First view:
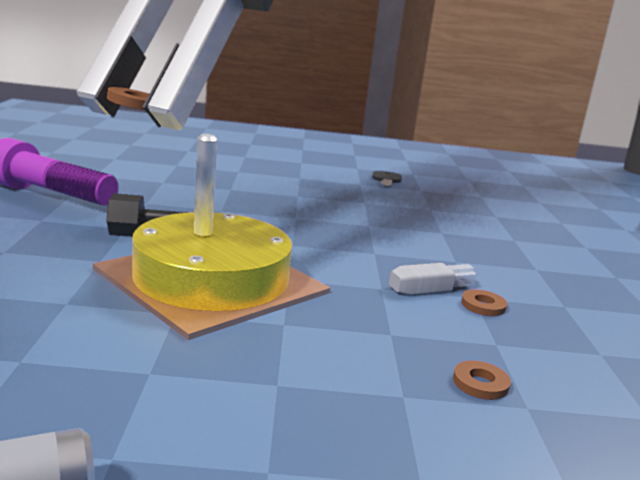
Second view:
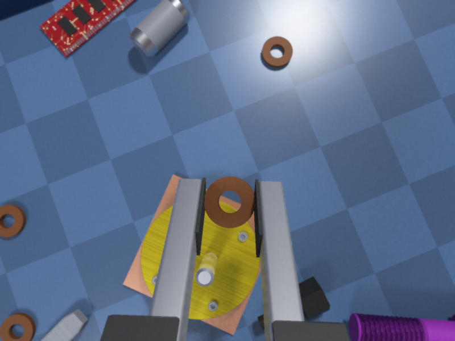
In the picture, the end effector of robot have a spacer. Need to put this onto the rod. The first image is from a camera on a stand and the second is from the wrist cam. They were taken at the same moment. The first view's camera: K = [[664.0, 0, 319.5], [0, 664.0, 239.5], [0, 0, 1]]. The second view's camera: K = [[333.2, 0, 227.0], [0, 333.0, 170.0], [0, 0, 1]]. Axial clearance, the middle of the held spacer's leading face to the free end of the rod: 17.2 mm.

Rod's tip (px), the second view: x=204, y=277
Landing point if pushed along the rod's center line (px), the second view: x=230, y=201
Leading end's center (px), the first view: x=135, y=103
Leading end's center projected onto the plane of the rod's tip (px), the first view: x=135, y=144
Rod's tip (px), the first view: x=207, y=135
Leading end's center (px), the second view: x=230, y=201

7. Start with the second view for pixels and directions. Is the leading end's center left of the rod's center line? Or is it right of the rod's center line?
Right

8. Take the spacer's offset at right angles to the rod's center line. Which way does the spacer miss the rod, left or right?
right
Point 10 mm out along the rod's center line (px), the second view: x=202, y=282
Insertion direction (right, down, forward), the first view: [-0.11, 0.93, 0.36]

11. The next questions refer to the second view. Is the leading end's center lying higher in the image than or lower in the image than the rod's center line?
Higher

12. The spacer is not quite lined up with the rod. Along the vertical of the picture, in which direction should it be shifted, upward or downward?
Downward
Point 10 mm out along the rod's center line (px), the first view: x=208, y=114

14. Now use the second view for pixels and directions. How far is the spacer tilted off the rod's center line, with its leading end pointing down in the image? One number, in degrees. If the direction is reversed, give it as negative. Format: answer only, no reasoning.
-6

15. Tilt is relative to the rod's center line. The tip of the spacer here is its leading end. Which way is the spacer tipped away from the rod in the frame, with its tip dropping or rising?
rising

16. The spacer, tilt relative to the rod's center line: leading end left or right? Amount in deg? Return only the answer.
6° right

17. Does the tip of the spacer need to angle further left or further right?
Further left
